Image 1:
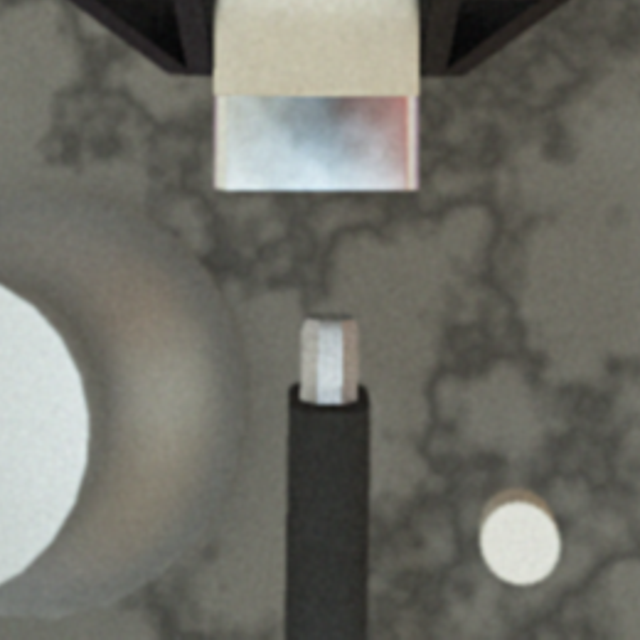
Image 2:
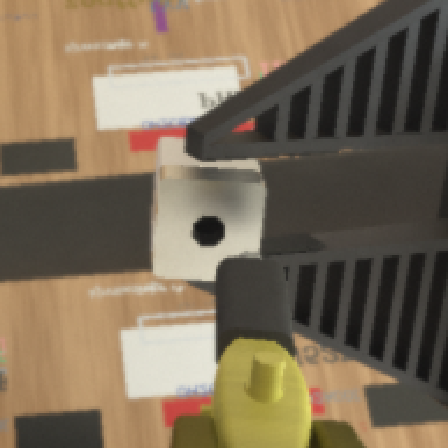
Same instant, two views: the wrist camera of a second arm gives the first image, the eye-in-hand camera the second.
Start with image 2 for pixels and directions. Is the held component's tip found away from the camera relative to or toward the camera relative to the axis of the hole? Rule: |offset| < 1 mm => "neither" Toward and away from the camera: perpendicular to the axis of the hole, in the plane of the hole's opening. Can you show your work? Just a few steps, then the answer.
Image 2: tip at (248, 263), hole at (208, 231)
Image 1: tip at (329, 316), hole at (316, 185)
Let g be the gap along the axis, d the offset away from image 2's camera, and s the offset to the right in image 2
s ≈ 5.0 mm
In image 2 it looks 5.7 mm out along the axis: 0.33 g + 0.94 d - 0.04 s = 5.7
In image 1 it looks 10.4 mm out along the axis: 1.0 g + 0.01 d + 0.03 s = 10.4
Solving: g = 10.2 mm, d = 2.7 mm
Answer: away

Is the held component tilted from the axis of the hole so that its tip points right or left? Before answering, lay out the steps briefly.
Tip at (248, 263)
50 mm back along its center line: (259, 414)
If it were straight, that would be at (283, 421)
The difference has a component of 23.2 px left
At about 8.98 px/mm, that's 23.2 / 8.98 = 2.6 mm
Its back end leans asin(2.6 / 50) = 3° that way, so its tip points right
Answer: right

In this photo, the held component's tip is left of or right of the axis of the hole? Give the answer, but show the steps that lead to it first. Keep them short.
Tip at (248, 263), hole at (208, 231)
Gap along the axis ≈ 10.2 mm
Pushed straight in, it lands at (243, 240)
Its miss has a component of 32.6 px right
Scale that way ≈ 6.48 px/mm
Offset = 32.6 / 6.48 = 5.0 mm
Answer: right

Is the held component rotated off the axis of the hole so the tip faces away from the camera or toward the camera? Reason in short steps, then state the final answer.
If it were straight, the held component would be seen about 21° from end-on
It's seen about 20° from end-on
Its back end leans 21 - 20 = 1° toward the camera, so its tip points away from the camera
Answer: away

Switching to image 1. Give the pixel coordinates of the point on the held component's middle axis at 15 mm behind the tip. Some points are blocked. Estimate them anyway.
(327, 506)

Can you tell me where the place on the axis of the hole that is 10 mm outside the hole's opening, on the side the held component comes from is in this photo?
(315, 304)

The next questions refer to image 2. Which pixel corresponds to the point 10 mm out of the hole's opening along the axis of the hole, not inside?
(211, 253)

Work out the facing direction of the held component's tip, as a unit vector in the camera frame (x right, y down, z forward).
[0.07, -0.39, 0.92]

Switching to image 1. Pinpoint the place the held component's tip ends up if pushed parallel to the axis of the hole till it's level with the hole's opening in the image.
(330, 188)

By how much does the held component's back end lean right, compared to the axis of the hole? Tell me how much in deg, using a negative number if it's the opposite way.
-1

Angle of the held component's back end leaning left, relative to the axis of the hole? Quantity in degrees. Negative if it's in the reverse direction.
+1
